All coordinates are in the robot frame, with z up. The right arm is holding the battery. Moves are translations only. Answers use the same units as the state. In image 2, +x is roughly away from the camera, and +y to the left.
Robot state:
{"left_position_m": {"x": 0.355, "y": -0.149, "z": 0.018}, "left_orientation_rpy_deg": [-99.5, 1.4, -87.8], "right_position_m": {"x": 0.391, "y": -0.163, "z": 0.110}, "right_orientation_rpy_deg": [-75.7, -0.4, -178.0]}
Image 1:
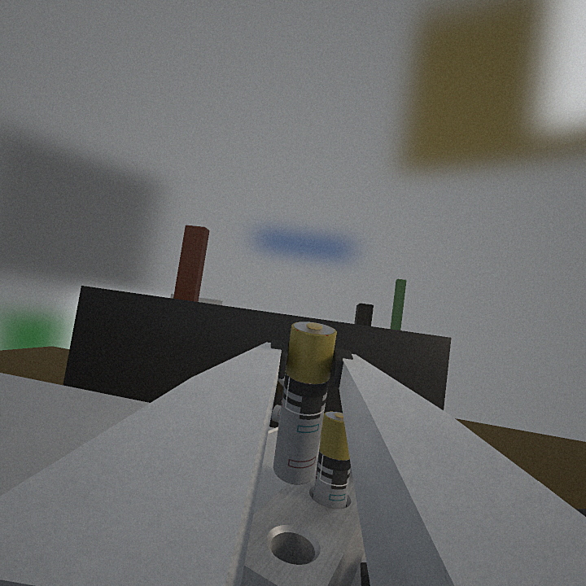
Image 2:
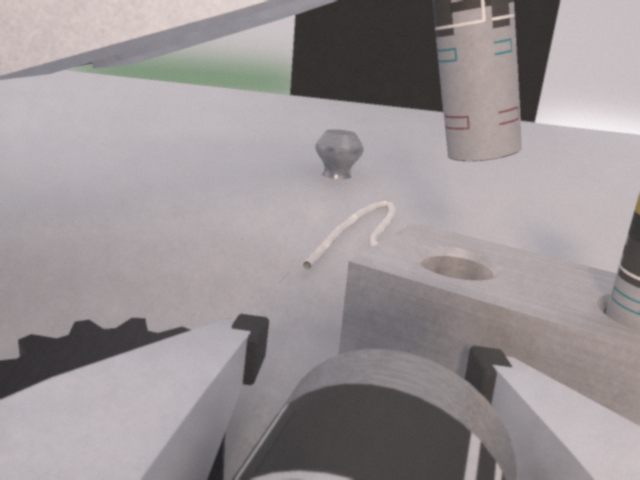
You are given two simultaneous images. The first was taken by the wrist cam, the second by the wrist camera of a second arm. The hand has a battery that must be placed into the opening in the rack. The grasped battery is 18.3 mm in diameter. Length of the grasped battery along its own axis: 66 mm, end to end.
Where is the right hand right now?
{"x": 0.391, "y": -0.163, "z": 0.110}
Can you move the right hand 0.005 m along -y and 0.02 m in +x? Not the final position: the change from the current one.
{"x": 0.020, "y": -0.005, "z": 0.000}
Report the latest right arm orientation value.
[-75.7, -0.4, -178.0]
